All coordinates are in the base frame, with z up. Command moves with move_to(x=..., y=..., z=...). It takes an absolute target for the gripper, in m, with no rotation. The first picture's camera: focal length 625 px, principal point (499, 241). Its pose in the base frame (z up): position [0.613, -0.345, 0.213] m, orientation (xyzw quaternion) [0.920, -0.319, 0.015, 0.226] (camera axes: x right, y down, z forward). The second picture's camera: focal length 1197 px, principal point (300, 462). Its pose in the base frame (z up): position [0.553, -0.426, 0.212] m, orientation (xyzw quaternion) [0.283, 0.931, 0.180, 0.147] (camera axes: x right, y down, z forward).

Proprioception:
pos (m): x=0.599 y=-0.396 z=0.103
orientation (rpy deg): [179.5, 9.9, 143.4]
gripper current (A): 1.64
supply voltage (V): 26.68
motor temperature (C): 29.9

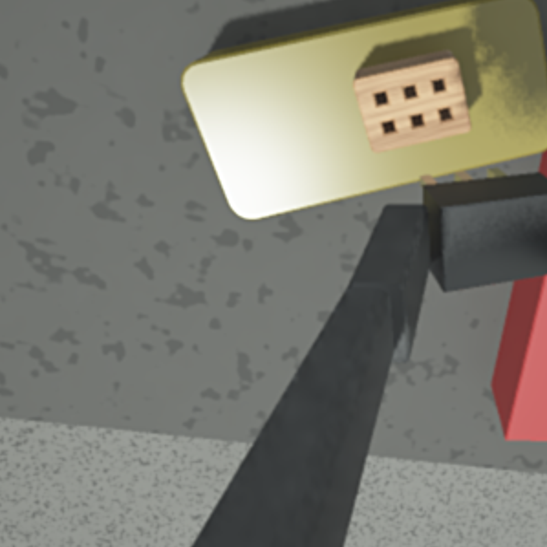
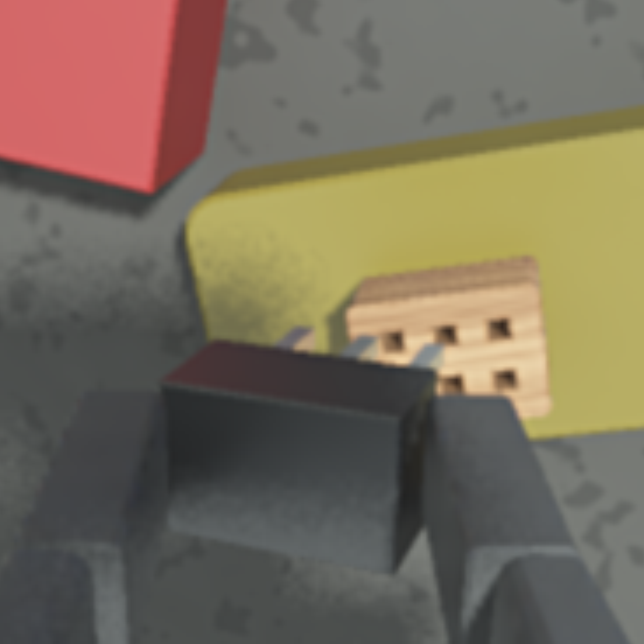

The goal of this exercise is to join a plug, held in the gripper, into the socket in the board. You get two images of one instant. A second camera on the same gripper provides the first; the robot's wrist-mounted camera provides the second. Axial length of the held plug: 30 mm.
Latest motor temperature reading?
29.9 C

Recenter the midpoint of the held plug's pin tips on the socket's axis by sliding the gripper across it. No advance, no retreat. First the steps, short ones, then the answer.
Now at x=0.599 y=-0.396 z=0.103
Move by x=0.001 y=0.014 z=0.000
x: 0.599 + 0.001 = 0.600
y: -0.396 + 0.014 = -0.382
z: 0.103 + 0.000 = 0.103
Final answer: move_to(x=0.600, y=-0.382, z=0.103)
